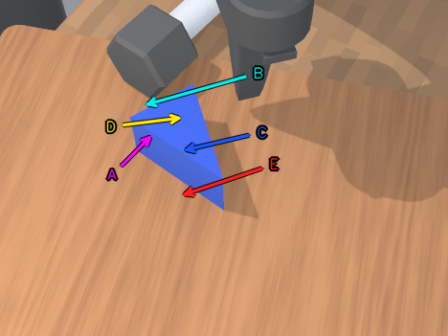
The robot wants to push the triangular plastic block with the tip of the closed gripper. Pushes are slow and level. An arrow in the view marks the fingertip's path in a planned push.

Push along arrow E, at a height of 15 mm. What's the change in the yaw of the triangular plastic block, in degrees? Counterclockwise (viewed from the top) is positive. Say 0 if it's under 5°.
-41
